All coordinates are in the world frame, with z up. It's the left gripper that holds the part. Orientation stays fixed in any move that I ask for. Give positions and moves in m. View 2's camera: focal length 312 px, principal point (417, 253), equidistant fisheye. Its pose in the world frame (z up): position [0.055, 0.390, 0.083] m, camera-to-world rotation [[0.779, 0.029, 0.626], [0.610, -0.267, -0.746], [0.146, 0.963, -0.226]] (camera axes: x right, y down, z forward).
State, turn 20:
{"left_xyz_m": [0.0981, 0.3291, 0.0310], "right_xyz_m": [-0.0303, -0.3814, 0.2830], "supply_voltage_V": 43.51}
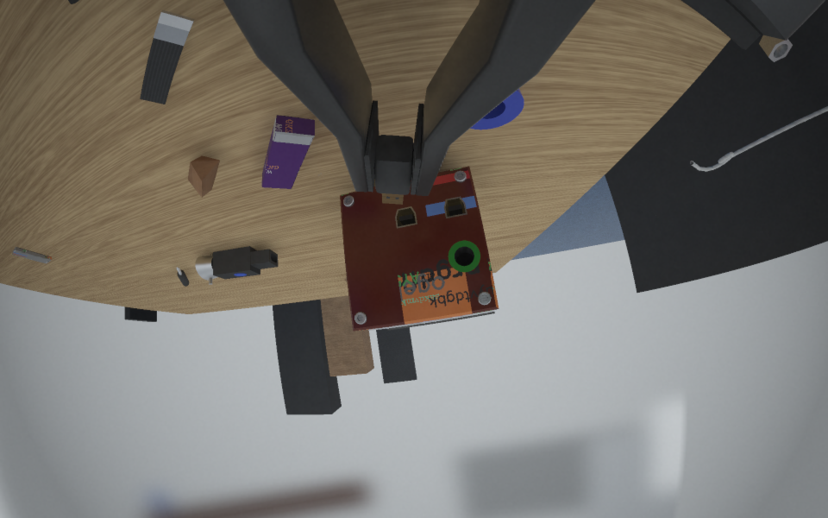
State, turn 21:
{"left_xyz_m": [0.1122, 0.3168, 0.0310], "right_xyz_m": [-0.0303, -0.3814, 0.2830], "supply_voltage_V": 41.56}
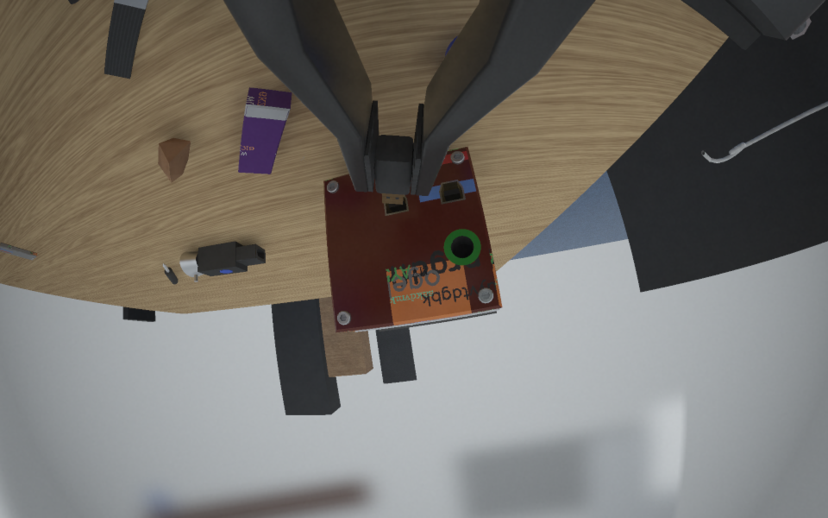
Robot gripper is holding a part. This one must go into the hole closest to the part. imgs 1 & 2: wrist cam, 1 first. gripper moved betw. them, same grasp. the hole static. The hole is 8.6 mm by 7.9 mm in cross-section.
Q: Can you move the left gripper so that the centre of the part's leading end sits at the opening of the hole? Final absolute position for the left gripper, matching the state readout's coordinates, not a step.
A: [0.1156, 0.3133, 0.0323]

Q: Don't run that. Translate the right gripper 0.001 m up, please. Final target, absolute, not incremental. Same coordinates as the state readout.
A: [-0.0303, -0.3814, 0.2840]
